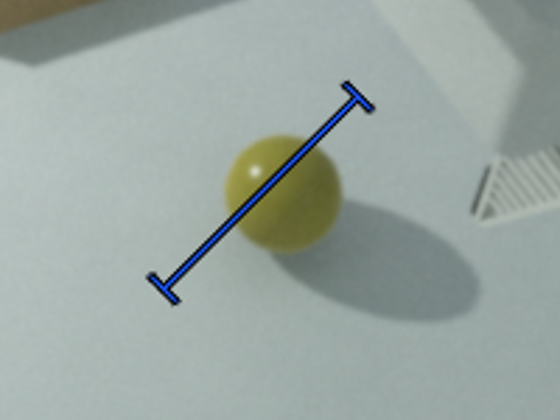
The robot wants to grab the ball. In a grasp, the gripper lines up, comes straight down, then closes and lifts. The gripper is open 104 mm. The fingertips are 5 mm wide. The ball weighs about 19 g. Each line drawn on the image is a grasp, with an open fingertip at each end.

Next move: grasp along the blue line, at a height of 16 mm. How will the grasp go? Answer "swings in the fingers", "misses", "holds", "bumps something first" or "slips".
holds
